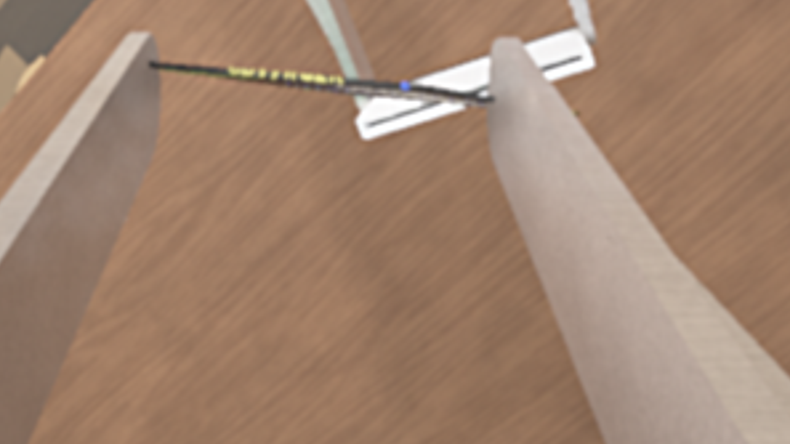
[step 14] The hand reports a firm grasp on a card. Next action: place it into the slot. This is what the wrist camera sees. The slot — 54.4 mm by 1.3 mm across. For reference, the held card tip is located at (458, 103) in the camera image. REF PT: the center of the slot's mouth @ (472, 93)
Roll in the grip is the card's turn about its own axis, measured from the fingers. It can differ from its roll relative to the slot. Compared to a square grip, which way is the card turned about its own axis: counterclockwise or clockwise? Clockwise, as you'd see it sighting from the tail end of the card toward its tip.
Clockwise
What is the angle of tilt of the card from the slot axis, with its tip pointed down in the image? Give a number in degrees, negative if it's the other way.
13
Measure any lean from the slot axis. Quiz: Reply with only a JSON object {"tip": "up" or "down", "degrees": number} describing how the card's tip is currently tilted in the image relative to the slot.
{"tip": "down", "degrees": 13}
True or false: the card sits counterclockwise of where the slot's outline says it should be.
False.
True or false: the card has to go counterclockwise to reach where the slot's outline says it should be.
True.
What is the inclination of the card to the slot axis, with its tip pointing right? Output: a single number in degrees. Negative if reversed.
16
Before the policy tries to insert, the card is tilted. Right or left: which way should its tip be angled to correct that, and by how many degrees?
Left, 16 degrees
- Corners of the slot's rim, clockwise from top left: (370, 123), (577, 56), (579, 61), (372, 128)
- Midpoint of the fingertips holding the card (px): (325, 80)
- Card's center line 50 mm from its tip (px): (363, 89)
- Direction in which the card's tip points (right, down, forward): [0.43, 0.11, 0.90]
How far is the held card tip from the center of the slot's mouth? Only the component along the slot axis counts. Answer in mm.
Hard to tell from nearly end-on: roughly 10 to 35 mm. A look from the side would help.
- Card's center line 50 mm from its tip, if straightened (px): (438, 158)
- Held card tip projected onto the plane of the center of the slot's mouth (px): (463, 89)
